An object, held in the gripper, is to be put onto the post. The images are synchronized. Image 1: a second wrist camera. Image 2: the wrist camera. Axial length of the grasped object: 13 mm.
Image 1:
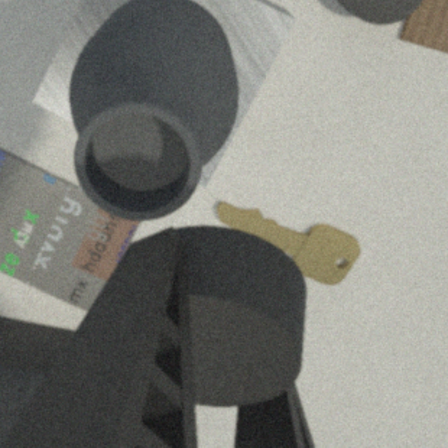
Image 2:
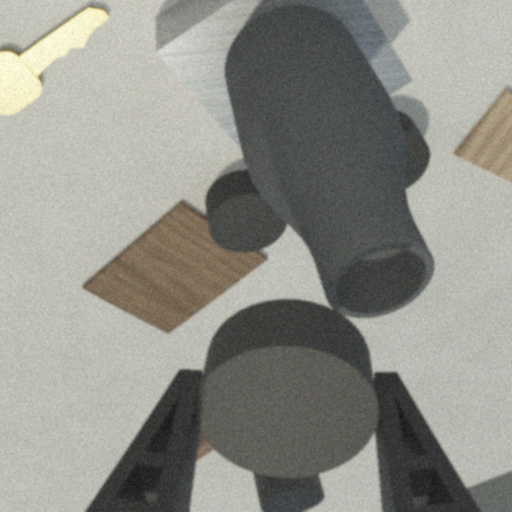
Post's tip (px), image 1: (137, 163)
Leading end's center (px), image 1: (216, 286)
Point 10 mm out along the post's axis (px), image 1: (131, 186)
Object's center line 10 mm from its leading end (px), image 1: (206, 338)
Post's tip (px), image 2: (381, 282)
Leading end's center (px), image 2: (288, 365)
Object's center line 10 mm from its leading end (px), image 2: (287, 403)
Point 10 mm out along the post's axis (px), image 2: (399, 324)
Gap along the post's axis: 13 mm
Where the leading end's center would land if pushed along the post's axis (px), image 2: (274, 309)
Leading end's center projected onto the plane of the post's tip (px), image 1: (214, 250)
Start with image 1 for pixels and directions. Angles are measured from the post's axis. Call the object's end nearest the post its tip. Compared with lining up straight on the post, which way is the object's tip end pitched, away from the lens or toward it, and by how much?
Toward the lens, 20.5°
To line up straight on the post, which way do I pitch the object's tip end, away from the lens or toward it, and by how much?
Away from the lens, 20.5°
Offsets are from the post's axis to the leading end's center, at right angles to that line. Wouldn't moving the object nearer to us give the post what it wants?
Yes
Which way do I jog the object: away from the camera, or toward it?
toward
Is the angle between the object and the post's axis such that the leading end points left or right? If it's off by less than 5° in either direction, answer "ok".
Right
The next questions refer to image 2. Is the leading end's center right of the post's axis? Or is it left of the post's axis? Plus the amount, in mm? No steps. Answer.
Left, 20 mm
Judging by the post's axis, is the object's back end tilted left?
Yes
